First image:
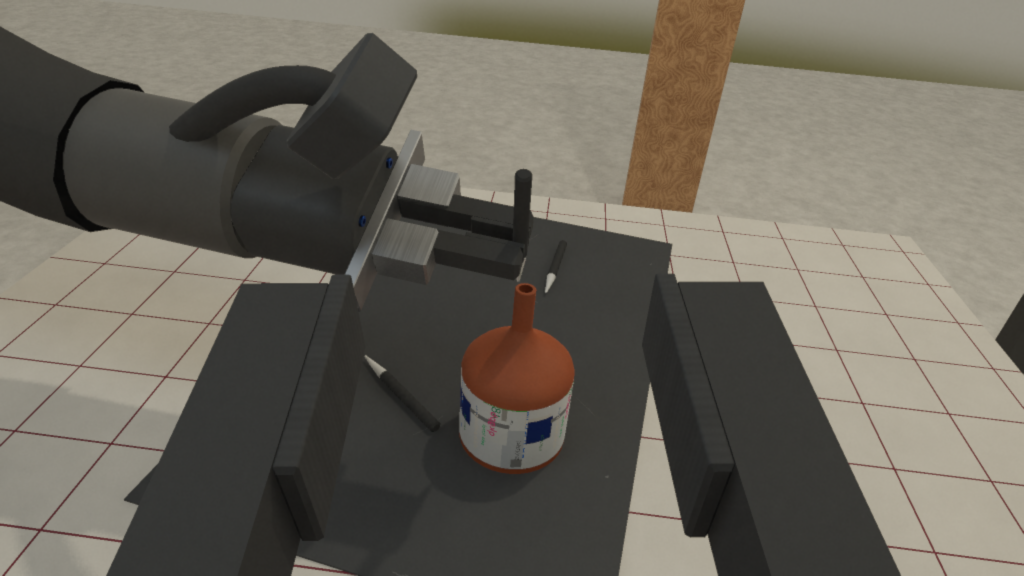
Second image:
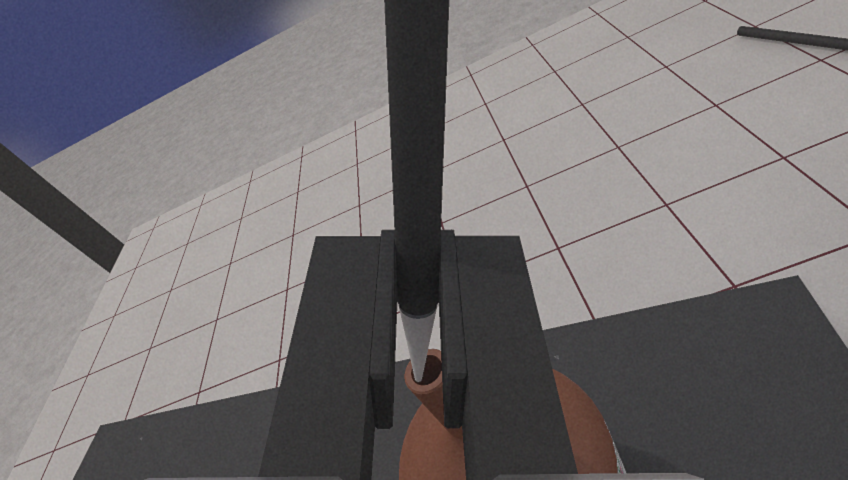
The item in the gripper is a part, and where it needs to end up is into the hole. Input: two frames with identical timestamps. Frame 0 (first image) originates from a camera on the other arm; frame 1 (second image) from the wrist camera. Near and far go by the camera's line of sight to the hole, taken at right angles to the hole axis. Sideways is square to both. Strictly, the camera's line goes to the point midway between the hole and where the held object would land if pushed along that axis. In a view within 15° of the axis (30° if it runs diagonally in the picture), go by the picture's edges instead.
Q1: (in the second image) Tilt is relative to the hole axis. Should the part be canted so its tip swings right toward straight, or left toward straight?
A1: Right

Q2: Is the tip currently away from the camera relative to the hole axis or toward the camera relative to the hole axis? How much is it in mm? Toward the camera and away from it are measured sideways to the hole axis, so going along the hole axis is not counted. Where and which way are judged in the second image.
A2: toward, 3 mm

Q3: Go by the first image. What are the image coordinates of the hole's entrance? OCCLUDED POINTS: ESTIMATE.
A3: (525, 288)

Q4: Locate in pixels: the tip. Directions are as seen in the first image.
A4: (518, 280)

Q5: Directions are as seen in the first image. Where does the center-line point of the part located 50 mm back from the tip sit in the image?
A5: (521, 217)

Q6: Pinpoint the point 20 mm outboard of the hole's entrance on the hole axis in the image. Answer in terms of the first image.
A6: (529, 253)

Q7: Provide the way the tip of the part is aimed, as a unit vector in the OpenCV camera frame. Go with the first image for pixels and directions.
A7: [-0.02, 0.52, 0.85]

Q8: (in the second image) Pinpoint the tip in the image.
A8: (418, 378)

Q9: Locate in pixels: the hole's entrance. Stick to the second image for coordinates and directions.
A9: (426, 369)

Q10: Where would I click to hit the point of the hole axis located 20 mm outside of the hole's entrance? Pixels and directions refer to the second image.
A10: (382, 316)

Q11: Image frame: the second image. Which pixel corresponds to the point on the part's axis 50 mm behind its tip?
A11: (417, 163)

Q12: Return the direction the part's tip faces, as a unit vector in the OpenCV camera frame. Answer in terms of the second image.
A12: [-0.01, 0.76, 0.65]

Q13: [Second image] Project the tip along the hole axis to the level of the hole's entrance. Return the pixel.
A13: (426, 387)

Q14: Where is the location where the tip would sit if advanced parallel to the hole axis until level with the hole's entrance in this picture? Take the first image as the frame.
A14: (517, 287)
